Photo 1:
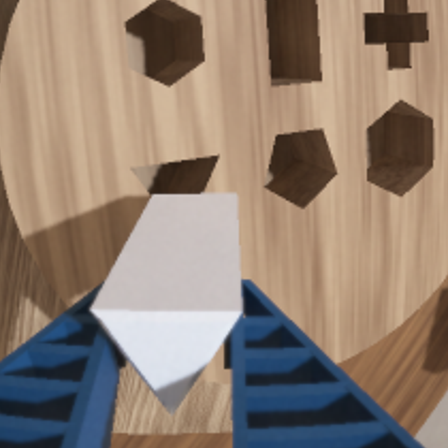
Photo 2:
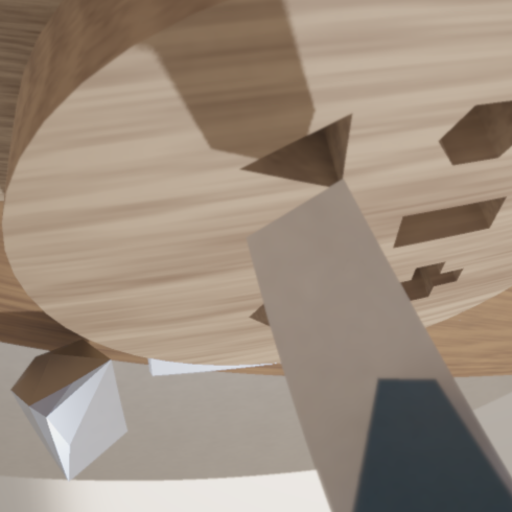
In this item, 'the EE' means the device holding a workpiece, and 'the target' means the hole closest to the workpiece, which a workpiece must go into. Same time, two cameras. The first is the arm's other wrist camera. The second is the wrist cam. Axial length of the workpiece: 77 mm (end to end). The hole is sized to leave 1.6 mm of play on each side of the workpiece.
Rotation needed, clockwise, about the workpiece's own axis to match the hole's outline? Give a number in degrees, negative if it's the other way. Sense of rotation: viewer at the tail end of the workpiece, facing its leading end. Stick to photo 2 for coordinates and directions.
-3.5
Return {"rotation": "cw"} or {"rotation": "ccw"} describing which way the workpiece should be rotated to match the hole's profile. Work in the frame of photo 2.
{"rotation": "ccw"}
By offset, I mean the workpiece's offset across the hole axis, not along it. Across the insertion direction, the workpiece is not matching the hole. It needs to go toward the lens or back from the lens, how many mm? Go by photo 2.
Back from the lens, 0.9 mm.
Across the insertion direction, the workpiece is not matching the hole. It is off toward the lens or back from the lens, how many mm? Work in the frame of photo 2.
Toward the lens, 0.9 mm.
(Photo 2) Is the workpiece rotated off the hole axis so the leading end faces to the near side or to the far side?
Far side
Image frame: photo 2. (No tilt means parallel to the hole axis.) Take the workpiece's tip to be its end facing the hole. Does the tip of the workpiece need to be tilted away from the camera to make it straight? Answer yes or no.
no
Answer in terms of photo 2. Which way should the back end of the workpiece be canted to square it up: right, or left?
It should be canted left.
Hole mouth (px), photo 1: (178, 187)
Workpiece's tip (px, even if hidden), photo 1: (195, 215)
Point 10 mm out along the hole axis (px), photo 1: (187, 195)
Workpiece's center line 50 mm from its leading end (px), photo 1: (180, 285)
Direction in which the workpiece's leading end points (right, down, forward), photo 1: [0.02, -0.15, 0.99]
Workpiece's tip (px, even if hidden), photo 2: (308, 225)
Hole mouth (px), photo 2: (311, 159)
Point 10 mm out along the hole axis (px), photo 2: (320, 194)
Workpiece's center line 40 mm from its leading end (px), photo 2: (368, 366)
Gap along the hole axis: 17.7 mm
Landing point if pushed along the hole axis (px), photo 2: (292, 161)
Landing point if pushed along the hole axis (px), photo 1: (179, 200)
